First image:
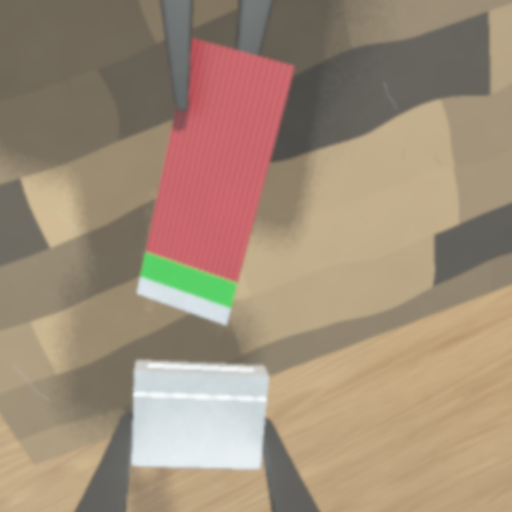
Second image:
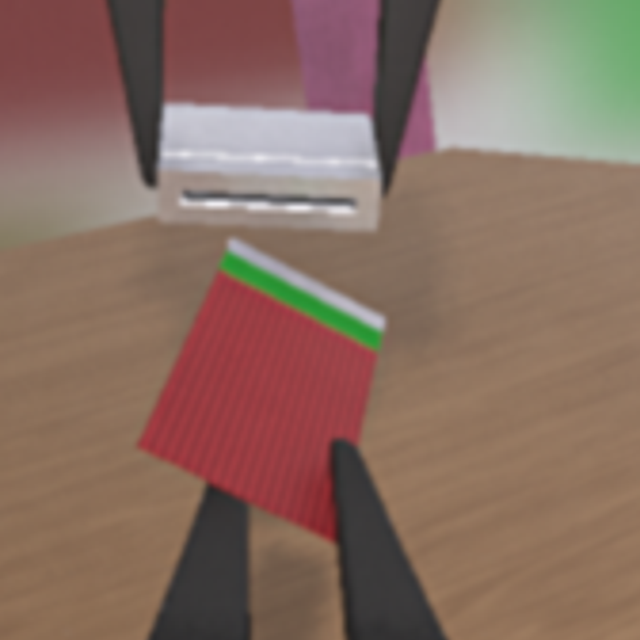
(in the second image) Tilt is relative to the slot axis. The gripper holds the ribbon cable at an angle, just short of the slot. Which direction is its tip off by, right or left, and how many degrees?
Right, 9.5 degrees

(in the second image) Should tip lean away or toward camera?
toward

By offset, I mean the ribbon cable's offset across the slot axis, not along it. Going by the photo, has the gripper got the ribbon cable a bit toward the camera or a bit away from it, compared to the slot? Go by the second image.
A bit away from the camera, 6.0 mm.

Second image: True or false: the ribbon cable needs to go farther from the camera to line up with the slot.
False

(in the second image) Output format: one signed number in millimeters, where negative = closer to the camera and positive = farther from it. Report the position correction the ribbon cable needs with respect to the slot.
-6.0

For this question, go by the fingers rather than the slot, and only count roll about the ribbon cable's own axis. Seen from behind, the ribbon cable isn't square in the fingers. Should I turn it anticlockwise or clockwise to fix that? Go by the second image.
anticlockwise

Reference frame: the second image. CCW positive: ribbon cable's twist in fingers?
-23.7°

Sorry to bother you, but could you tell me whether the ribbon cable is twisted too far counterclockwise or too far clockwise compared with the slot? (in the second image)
Clockwise

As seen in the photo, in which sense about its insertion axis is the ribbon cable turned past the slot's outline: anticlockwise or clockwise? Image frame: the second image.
clockwise

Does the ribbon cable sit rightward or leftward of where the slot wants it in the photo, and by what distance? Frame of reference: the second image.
Rightward, 4.6 mm

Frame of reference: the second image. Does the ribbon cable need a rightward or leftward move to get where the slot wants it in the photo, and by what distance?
Leftward, 4.6 mm
